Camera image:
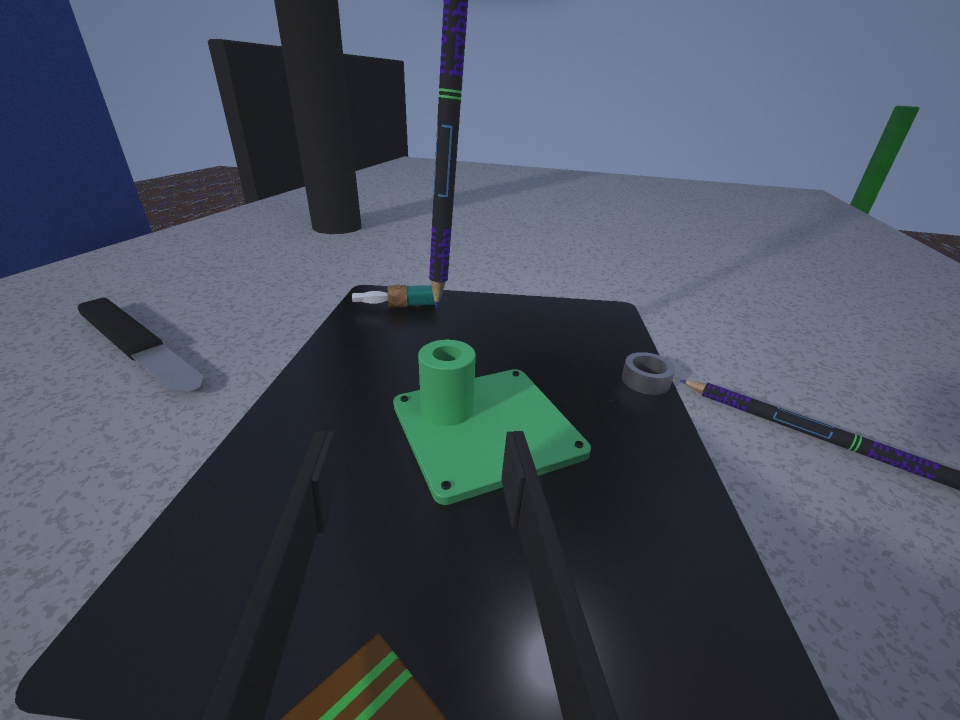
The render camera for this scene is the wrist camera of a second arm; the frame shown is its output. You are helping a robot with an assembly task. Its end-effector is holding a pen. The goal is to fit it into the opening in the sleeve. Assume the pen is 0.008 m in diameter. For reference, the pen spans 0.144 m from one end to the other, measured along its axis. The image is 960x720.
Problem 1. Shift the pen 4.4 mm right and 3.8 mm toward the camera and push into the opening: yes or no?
No. Swing the pen's top 4° left and 2° toward the camera, pivoting on its leading end. Then make that move, and push it straight in.
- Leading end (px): (436, 307)
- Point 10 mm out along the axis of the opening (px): (446, 334)
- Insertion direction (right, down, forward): [-0.03, 0.85, 0.53]
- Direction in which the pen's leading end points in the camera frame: [-0.11, 0.87, 0.49]
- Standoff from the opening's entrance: 21.3 mm
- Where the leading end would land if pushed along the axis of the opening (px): (437, 349)
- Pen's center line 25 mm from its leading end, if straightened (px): (435, 252)
